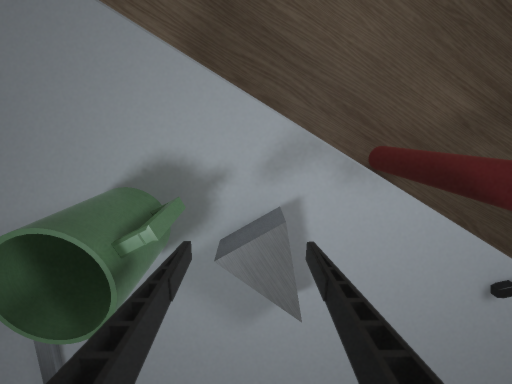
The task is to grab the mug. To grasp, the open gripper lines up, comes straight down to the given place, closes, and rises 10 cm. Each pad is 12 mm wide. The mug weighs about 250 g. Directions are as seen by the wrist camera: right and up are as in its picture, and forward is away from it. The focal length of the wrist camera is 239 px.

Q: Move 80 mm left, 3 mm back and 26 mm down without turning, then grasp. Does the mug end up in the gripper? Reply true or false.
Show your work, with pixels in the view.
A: Open fingertips: (51, 295) and (170, 295)
Their height above the table: 108 mm
Way in: clear.
Between the pads: nothing. They close 7 mm short of it.
Answer: false
